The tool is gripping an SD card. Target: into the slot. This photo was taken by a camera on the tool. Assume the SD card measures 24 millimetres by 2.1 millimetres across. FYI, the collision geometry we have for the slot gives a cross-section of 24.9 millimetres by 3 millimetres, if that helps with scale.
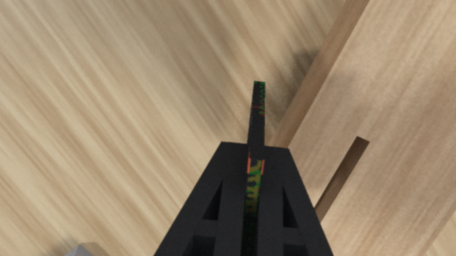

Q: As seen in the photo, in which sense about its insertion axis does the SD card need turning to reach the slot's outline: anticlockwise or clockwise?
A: clockwise

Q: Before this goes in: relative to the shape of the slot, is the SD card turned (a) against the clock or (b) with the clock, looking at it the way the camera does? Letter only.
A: a

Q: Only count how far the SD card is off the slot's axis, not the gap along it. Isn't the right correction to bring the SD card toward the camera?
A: No

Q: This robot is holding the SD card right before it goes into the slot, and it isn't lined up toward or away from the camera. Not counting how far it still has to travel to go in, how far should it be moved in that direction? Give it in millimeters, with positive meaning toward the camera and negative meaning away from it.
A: -14.3 mm

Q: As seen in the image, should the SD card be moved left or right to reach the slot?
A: Right

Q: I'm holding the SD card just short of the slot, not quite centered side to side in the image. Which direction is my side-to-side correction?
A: Rightward.

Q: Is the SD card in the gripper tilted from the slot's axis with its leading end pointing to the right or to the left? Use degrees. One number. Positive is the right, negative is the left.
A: 3

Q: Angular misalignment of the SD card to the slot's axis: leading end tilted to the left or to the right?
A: right

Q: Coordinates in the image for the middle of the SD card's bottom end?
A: (252, 140)

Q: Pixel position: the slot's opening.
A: (332, 189)

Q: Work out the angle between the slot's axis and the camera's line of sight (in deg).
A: 30°

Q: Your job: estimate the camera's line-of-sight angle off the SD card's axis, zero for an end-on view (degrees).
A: 25°

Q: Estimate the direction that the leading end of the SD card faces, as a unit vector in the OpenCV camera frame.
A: [-0.02, -0.42, 0.91]

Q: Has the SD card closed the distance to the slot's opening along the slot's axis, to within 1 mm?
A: yes

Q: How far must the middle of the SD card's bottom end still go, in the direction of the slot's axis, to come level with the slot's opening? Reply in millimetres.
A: 0.3 mm

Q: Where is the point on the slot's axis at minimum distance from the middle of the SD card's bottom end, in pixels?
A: (332, 190)

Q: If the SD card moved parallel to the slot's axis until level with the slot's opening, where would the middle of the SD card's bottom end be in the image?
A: (252, 139)
